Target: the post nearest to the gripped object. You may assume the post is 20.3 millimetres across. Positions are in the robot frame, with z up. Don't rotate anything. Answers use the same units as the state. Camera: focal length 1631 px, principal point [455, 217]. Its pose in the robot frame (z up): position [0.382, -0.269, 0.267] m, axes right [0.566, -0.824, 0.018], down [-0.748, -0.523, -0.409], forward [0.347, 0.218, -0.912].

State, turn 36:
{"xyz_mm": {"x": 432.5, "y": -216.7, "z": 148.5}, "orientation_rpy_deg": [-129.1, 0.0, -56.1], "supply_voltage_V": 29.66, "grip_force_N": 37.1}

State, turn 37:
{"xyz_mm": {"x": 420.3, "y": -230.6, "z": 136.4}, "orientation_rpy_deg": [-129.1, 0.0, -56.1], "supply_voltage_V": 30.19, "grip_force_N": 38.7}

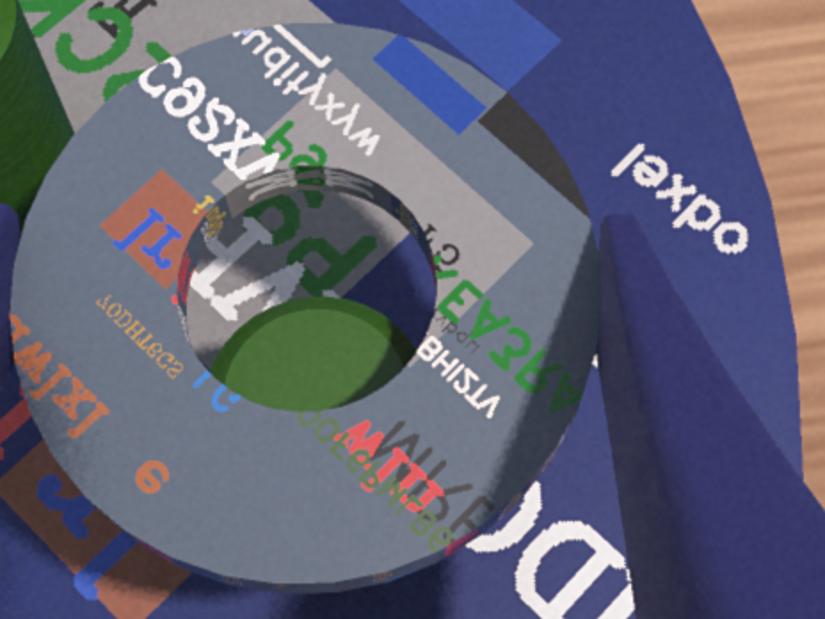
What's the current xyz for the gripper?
{"x": 420.3, "y": -230.6, "z": 136.4}
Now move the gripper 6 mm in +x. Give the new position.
{"x": 426.3, "y": -230.6, "z": 136.4}
